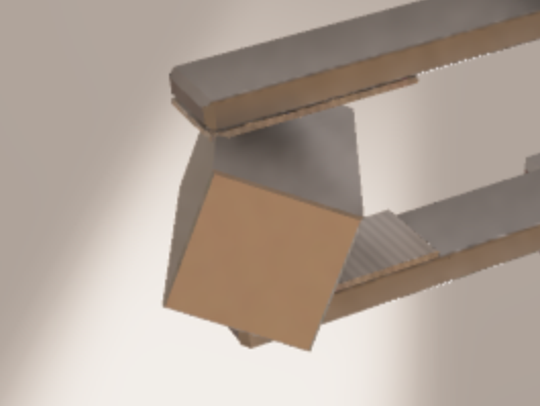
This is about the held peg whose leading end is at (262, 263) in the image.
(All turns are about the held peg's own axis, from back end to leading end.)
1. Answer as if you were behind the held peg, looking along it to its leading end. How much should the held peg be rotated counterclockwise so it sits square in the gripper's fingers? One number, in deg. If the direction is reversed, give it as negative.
-27.0
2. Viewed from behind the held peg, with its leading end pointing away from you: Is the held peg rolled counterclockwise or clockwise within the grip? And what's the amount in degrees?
27.0° counterclockwise
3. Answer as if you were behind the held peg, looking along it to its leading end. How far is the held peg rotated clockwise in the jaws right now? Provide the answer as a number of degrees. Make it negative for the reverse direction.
-27.0
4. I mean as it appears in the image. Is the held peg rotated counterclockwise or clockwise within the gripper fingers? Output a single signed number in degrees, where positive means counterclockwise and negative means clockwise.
-27.0
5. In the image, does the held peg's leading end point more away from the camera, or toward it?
Toward
